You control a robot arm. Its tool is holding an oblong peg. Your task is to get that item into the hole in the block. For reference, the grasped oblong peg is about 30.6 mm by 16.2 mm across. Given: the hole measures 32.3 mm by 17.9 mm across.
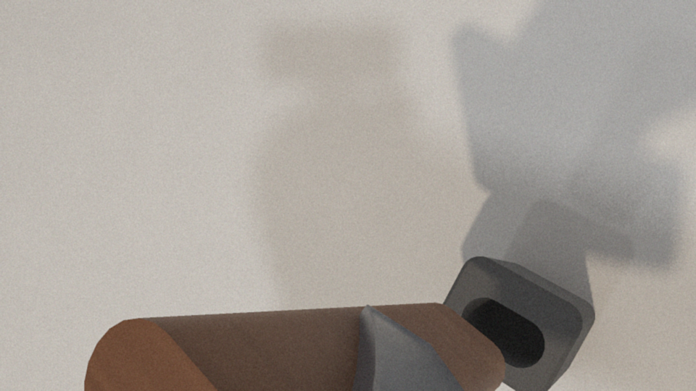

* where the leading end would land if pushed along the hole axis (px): [500, 334]
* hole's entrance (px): [501, 332]
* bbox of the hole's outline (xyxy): [460, 297, 544, 368]
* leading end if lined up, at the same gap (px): [456, 345]
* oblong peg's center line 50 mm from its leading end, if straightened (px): [386, 369]
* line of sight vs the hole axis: 13°
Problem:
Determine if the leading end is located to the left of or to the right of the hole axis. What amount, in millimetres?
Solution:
left, 1 mm
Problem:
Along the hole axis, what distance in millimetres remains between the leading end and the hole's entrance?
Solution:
Can't tell exactly from nearly end-on: probably 44 to 68 mm. A side view would settle it.
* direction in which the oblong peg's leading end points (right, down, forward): [0.44, 0.14, 0.89]
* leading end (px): [454, 348]
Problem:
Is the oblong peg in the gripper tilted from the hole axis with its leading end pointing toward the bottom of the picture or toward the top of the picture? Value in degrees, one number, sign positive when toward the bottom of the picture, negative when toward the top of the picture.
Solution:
0
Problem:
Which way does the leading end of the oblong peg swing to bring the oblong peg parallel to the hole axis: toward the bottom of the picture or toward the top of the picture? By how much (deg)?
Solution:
0°
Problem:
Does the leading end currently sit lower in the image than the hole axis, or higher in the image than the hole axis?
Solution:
lower
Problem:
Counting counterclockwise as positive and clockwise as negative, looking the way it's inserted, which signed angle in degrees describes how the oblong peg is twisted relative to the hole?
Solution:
-8°
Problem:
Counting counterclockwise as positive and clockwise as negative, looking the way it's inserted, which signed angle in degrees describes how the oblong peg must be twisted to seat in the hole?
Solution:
8°
